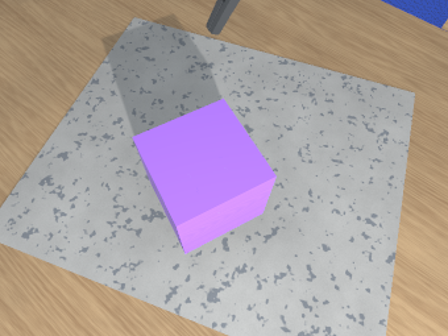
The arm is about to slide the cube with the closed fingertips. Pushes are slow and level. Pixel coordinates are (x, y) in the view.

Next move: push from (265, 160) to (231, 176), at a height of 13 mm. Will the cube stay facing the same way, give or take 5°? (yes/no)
yes
